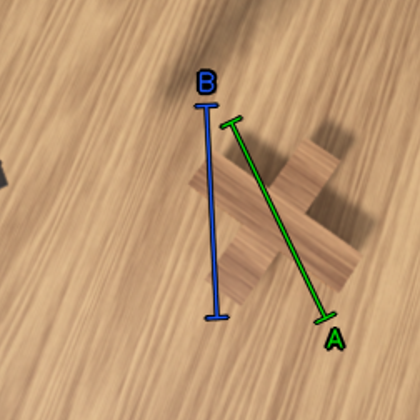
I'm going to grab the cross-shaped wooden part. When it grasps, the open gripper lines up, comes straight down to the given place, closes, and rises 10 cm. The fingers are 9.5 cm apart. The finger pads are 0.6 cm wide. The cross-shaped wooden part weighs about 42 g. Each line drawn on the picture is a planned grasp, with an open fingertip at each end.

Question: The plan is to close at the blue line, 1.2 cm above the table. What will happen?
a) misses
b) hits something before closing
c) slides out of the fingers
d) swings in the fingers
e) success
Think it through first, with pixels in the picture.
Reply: Open fingertips: [206, 105] and [216, 317]
Way in: clear.
The fingers overlap it by 1.8 cm from their tips.
They meet a corner or a slope.
That's too steep for friction to hold.
Answer: c
